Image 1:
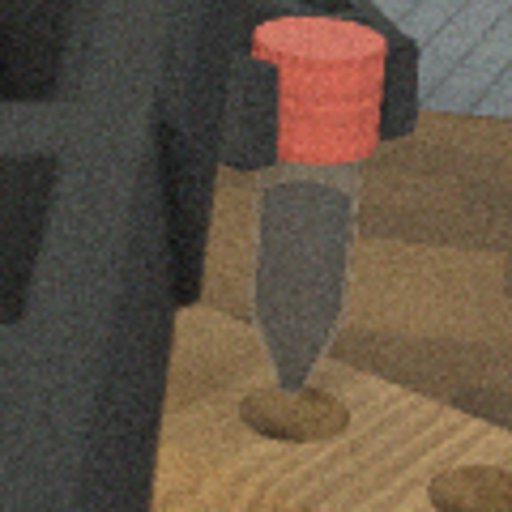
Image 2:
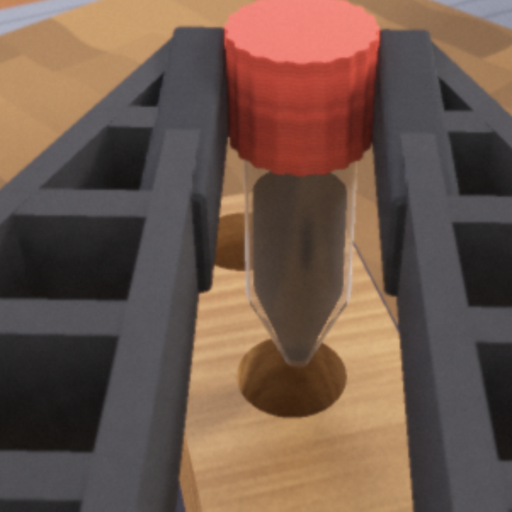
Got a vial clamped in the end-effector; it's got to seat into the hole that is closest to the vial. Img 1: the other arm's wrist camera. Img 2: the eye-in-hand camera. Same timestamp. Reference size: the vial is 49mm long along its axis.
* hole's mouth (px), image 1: [294, 413]
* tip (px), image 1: [290, 390]
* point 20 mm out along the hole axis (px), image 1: [306, 276]
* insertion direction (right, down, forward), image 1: [-0.09, 0.96, 0.27]
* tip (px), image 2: [297, 357]
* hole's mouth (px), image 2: [291, 374]
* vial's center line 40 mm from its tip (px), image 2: [300, 102]
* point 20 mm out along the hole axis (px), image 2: [293, 260]
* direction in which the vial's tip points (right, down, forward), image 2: [0.00, 0.86, 0.51]
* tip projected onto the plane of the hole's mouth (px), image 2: [297, 376]
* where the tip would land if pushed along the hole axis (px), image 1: [288, 413]

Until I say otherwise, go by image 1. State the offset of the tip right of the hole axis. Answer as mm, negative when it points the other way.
-0.7

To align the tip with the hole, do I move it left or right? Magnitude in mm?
right, 0.7 mm

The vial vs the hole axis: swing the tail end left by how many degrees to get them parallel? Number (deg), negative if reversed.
0
